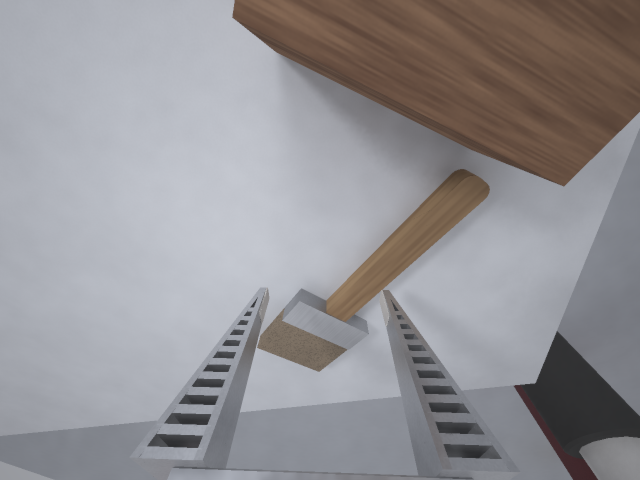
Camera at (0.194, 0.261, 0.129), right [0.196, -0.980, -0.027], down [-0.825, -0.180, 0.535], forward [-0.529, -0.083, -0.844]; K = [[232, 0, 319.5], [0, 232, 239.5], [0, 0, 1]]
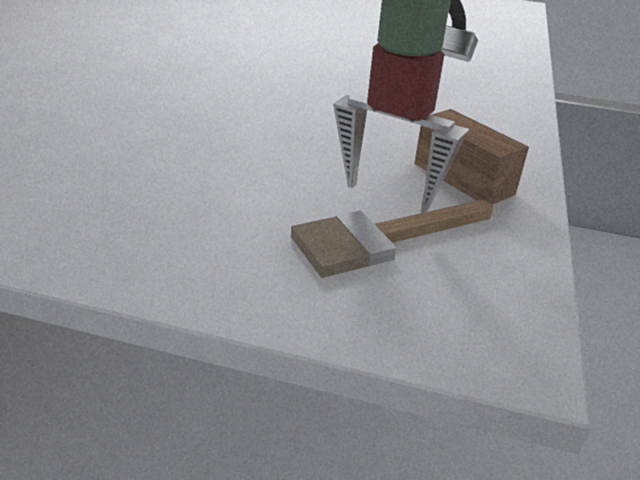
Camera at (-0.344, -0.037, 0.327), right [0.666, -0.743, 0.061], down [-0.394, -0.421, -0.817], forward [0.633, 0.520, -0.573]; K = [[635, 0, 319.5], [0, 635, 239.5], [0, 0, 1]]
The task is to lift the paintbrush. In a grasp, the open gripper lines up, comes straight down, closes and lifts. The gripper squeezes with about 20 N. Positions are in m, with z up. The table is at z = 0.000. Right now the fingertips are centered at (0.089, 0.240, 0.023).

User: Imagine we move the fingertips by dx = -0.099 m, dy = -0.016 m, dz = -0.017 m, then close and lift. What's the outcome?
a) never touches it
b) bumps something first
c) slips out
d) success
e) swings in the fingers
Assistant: c

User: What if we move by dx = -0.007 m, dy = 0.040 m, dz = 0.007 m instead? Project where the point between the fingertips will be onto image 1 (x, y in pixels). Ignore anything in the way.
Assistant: (257, 300)

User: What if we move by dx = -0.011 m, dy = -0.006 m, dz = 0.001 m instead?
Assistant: (330, 308)

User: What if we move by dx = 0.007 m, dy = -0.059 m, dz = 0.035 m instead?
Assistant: (440, 353)

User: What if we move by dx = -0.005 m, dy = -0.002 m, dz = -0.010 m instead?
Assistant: (325, 288)
